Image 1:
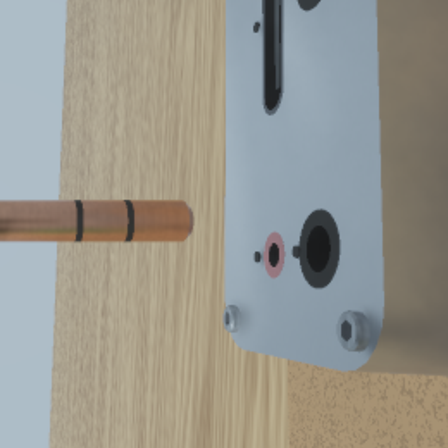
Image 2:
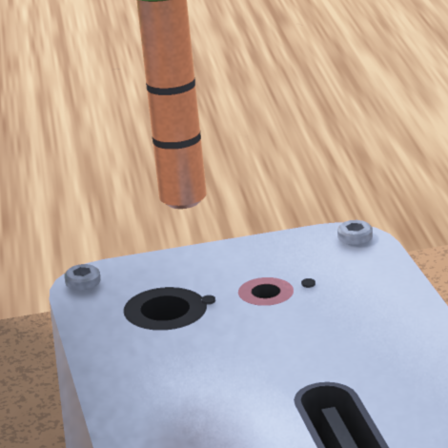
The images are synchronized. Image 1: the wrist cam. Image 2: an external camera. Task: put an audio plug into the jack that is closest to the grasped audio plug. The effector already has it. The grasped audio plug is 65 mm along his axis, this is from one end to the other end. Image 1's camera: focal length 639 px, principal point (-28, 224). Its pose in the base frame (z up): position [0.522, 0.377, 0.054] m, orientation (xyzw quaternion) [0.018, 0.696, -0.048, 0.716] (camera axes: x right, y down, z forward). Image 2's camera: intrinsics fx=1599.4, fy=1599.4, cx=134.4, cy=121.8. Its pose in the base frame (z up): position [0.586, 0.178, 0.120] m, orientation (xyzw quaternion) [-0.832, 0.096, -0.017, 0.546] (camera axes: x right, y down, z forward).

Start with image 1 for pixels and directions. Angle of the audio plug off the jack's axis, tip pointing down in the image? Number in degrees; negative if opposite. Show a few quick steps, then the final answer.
Tip at (188, 221)
20 mm back along its center line: (57, 221)
If it were straight, that would be at (56, 215)
The difference has a component of 5.4 px down in the image
At about 6.55 px/mm, that's 5.4 / 6.55 = 0.8 mm
Its back end leans asin(0.8 / 20) = 2° that way, so its tip points up in the image
=> -2
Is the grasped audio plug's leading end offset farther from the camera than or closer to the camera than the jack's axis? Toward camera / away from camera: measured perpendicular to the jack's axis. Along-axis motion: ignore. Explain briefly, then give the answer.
Image 1: tip at (188, 221), jack at (318, 248)
Image 2: tip at (183, 201), jack at (165, 308)
Let g be the gap along the axis, d the offset away from image 1's camera, and s the offset downward in image 1
s ≈ -3.3 mm
In image 1 it looks 17.5 mm out along the axis: 0.89 g + 0.45 d + 0.01 s = 17.5
In image 2 it looks 3.6 mm across the axis (right is positive): 1.0 d - 0.06 s = 3.6
Solving: g = 18.0 mm, d = 3.4 mm
=> Farther
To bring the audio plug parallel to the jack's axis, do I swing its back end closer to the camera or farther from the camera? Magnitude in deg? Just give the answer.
2° farther
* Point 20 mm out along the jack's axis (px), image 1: (180, 243)
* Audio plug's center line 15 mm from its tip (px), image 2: (172, 97)
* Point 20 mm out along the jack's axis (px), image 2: (154, 179)
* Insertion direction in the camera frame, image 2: [0.08, 0.91, 0.40]
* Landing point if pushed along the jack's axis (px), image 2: (192, 317)
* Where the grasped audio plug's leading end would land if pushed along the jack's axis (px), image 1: (307, 226)
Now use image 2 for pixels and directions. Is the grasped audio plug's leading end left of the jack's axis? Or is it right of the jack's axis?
Right
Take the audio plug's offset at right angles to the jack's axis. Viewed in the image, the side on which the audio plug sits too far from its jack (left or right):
Right
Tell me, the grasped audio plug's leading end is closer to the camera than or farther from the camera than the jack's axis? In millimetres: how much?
3.1 mm closer
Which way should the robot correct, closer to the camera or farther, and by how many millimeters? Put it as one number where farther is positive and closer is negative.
+3.1 mm
